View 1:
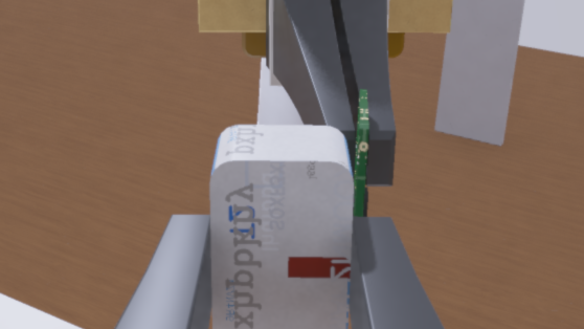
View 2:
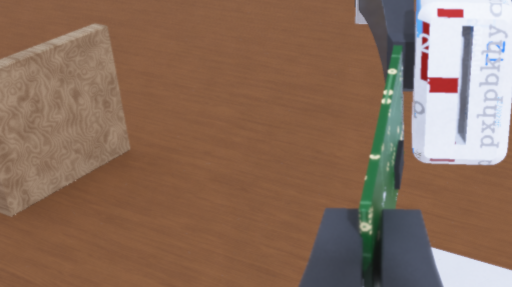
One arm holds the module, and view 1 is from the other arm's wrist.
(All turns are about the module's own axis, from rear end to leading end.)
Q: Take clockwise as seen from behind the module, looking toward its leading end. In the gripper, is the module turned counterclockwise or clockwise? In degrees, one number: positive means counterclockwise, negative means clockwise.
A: 3

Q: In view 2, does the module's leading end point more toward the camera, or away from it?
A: away

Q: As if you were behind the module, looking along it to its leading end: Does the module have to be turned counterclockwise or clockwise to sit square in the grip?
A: clockwise
